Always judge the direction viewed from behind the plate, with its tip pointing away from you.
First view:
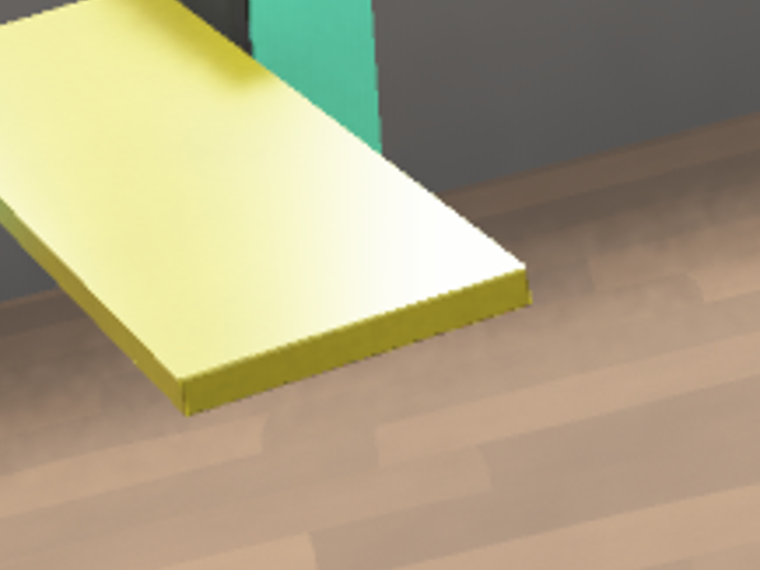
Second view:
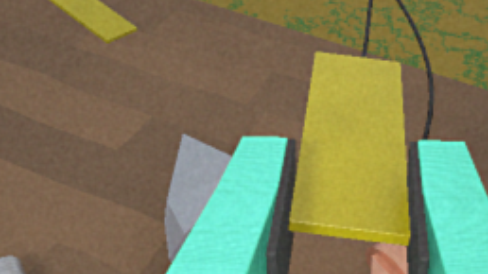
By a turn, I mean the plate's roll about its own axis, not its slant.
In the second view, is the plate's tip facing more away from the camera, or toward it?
Away

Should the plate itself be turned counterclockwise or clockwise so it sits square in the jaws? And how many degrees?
6.8° counterclockwise

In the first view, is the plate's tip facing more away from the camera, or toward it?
Toward

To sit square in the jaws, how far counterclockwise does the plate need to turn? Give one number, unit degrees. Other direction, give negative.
+6.8
